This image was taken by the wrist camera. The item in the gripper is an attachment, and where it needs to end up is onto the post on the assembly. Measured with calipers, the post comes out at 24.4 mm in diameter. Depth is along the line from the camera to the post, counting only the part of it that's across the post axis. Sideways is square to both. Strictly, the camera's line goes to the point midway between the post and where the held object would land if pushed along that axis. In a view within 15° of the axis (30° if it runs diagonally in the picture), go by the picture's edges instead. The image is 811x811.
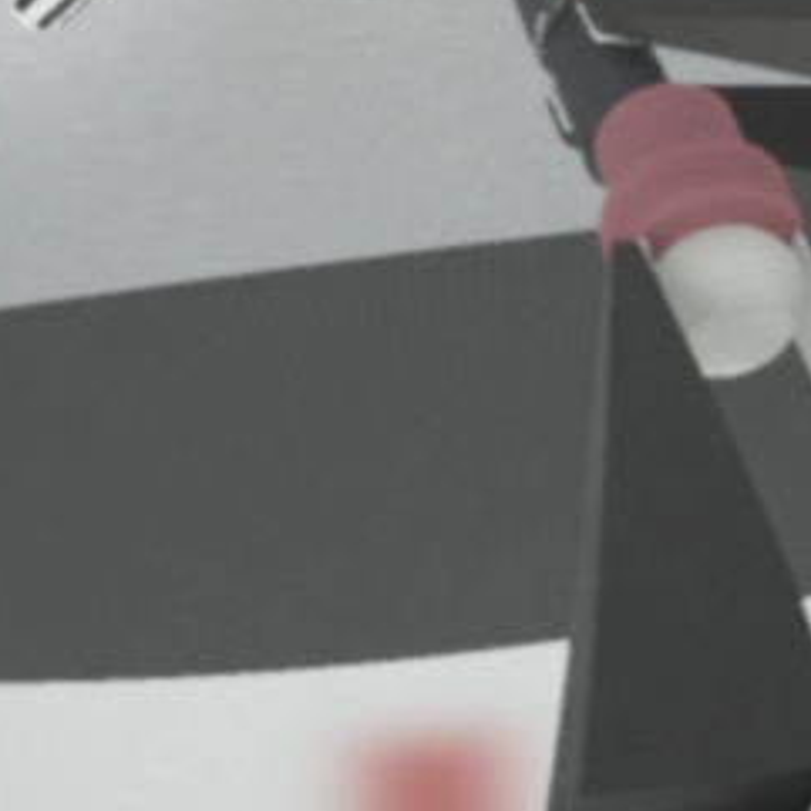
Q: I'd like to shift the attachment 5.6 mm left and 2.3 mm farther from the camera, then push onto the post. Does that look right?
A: Not yet. Tilt the attachment's tail end 2° right, pivoting on its leading end. Then make that move, and slide it straight on.
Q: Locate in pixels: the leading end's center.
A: (664, 137)
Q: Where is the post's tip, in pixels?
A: (640, 151)
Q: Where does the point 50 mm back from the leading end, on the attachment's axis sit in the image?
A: (734, 329)
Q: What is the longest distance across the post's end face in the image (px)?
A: 115 px
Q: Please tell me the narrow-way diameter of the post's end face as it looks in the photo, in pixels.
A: 83 px
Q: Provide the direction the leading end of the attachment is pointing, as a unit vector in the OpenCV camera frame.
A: [-0.06, -0.78, 0.62]
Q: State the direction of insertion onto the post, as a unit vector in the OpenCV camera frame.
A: [-0.10, -0.77, 0.63]
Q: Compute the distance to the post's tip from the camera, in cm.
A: 20.5 cm
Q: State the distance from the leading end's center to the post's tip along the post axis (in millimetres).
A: 1.5 mm
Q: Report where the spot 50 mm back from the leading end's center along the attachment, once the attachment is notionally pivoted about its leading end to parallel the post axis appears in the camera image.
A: (744, 327)
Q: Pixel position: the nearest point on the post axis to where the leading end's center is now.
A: (642, 155)
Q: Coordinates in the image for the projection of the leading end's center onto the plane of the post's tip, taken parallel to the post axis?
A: (662, 133)
